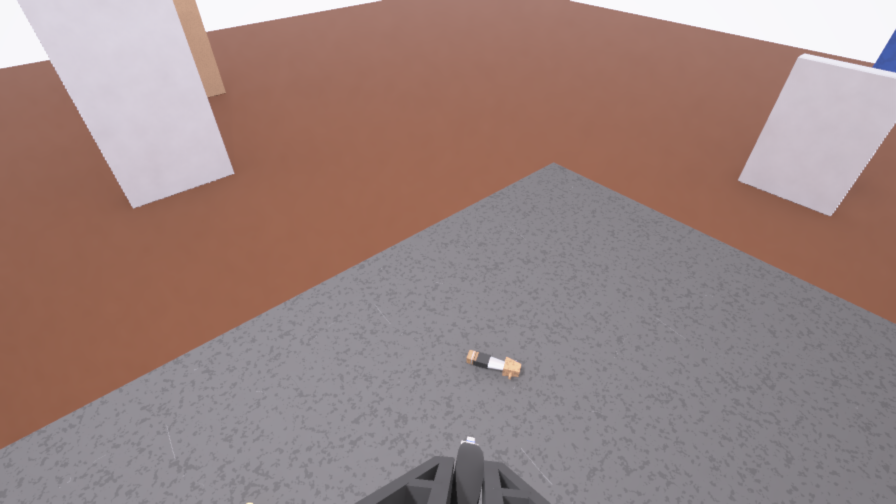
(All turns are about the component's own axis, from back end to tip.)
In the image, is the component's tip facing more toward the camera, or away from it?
Away

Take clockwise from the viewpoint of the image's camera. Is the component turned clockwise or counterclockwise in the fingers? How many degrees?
Clockwise, 7°

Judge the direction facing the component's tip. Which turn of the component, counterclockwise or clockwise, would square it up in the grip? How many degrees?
Clockwise, 7°

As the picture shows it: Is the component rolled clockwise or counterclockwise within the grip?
Clockwise
